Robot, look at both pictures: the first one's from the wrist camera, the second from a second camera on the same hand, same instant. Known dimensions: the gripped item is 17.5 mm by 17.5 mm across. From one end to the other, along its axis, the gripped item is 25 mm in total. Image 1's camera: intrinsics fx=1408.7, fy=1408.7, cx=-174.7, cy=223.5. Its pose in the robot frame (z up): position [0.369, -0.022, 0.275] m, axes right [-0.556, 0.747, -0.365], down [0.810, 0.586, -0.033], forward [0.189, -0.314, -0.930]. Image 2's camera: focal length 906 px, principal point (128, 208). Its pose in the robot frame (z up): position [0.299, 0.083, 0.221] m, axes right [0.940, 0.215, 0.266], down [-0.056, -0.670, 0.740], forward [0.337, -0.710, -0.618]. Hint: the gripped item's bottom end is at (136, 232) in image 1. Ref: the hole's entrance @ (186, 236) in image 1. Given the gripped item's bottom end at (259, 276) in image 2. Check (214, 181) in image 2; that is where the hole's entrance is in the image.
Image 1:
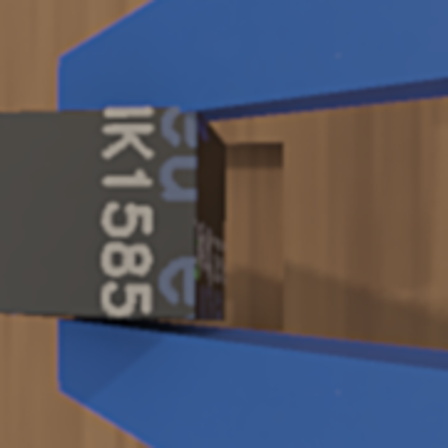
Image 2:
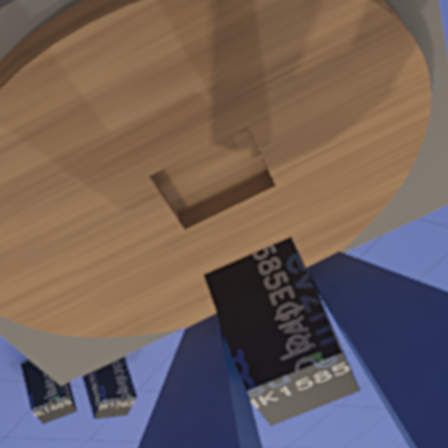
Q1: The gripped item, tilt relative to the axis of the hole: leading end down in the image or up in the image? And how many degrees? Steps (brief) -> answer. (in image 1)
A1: Leading end at (136, 232)
20 mm back along its center line: (99, 216)
If it were straight, that would be at (99, 225)
The difference has a component of 9.6 px up in the image
At about 11.42 px/mm, that's 9.6 / 11.42 = 0.8 mm
Its back end leans asin(0.8 / 20) = 2° that way, so its leading end points down in the image
Answer: Down, 2°
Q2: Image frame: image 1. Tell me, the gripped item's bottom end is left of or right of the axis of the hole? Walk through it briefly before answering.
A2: Leading end at (136, 232), hole at (186, 236)
Gap along the axis ≈ 23.7 mm
Pushed straight in, it lands at (168, 237)
Its miss has a component of 17.5 px left
Scale that way ≈ 8.8 px/mm
Offset = 17.5 / 8.8 = 2.0 mm
Answer: Left
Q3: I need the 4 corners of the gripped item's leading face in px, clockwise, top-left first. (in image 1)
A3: (51, 147), (226, 144), (225, 321), (48, 317)
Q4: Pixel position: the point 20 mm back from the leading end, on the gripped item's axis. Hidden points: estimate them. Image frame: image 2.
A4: (295, 368)
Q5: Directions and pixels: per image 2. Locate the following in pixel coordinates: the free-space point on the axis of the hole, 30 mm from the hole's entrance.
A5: (267, 299)
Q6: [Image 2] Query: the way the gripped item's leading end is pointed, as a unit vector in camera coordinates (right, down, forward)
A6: [-0.23, -0.76, 0.61]
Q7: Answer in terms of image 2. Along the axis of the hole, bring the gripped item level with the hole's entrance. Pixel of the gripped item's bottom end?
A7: (218, 186)
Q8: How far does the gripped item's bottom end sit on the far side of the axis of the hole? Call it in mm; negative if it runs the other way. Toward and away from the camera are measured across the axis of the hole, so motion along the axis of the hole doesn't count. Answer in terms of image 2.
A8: 2.0
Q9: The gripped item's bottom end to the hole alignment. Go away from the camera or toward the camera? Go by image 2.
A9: Toward
